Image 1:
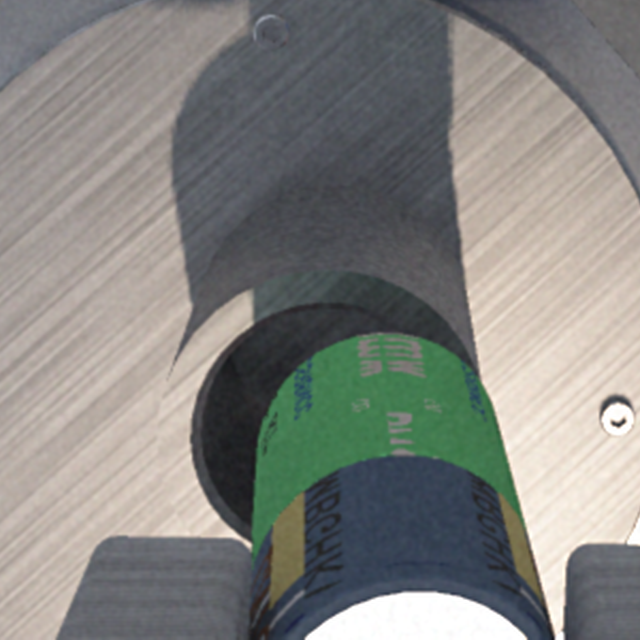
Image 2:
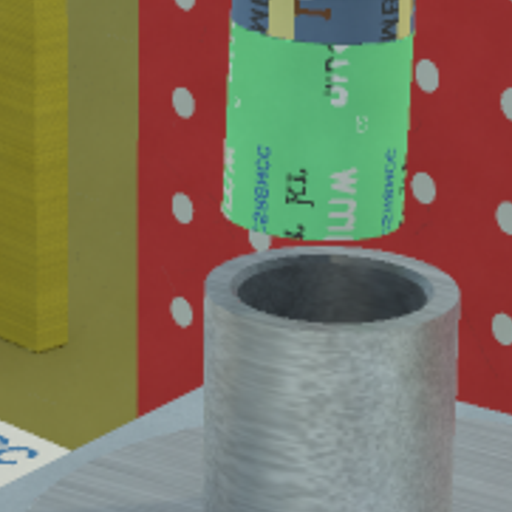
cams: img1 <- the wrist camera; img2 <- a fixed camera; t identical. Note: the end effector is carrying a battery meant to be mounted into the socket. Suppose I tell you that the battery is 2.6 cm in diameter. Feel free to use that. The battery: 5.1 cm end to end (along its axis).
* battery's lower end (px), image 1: (379, 449)
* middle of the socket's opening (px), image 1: (323, 432)
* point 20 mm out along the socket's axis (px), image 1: (316, 511)
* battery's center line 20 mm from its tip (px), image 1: (389, 543)
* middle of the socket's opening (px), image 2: (332, 288)
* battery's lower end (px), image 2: (312, 217)
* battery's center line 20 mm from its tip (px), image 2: (319, 84)
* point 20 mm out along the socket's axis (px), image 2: (335, 157)
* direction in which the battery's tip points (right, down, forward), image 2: [-0.11, 0.93, 0.34]
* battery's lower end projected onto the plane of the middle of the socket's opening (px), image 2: (311, 274)
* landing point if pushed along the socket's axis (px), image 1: (379, 417)
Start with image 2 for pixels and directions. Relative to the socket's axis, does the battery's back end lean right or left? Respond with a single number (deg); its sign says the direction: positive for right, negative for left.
2
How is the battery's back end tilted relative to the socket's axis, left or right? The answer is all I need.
right
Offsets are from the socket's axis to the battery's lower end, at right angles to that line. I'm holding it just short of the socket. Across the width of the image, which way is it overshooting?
To the left.
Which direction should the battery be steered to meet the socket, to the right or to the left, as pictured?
It should be steered to the right.
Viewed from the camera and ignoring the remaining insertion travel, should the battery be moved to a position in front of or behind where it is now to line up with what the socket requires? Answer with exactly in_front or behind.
in_front
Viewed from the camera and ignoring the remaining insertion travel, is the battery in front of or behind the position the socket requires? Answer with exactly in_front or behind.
behind
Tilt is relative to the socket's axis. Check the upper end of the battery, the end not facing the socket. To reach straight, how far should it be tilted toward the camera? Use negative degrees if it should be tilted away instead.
3°
